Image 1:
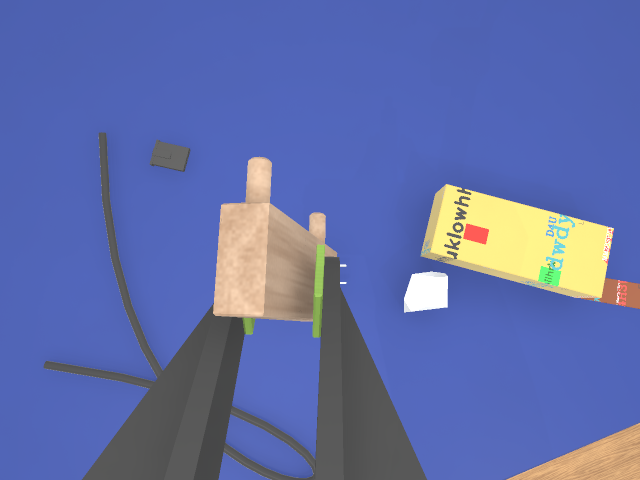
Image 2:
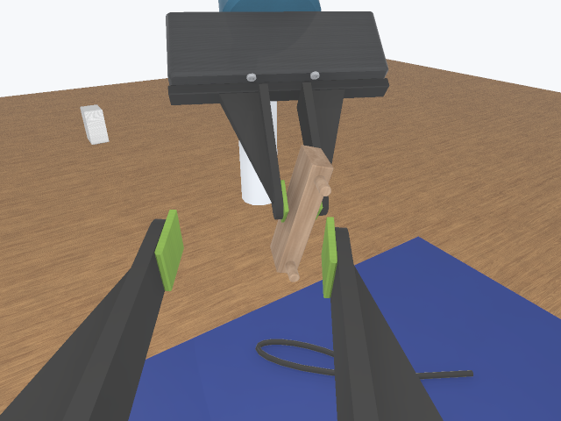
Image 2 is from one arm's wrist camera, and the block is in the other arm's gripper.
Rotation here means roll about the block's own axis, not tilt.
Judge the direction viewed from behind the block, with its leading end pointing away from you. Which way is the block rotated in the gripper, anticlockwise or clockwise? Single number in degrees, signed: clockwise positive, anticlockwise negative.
-15
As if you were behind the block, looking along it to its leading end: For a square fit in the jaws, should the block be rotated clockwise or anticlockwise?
Clockwise
